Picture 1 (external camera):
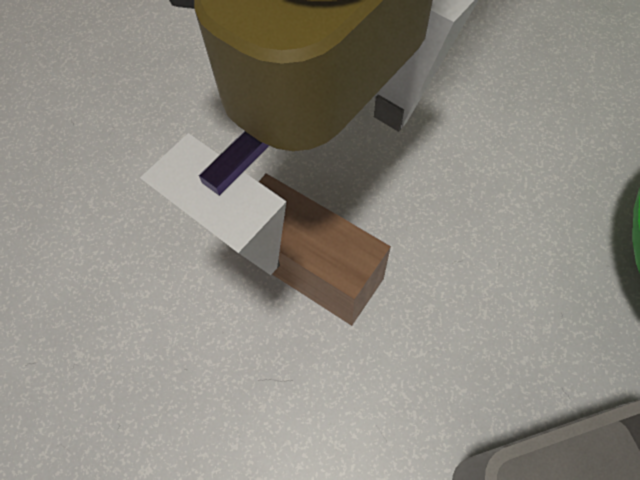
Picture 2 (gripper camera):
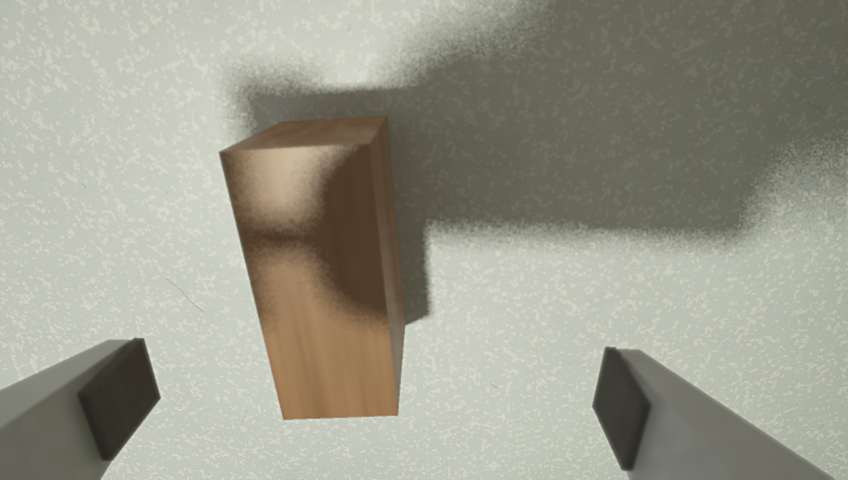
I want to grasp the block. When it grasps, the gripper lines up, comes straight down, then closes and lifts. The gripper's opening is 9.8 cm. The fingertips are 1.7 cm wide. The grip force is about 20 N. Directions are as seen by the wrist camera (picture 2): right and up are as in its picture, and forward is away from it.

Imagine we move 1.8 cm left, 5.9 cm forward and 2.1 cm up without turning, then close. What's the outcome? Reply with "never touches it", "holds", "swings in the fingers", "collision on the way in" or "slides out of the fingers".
holds

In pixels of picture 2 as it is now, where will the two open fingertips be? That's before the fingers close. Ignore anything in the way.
(205, 259) and (481, 264)
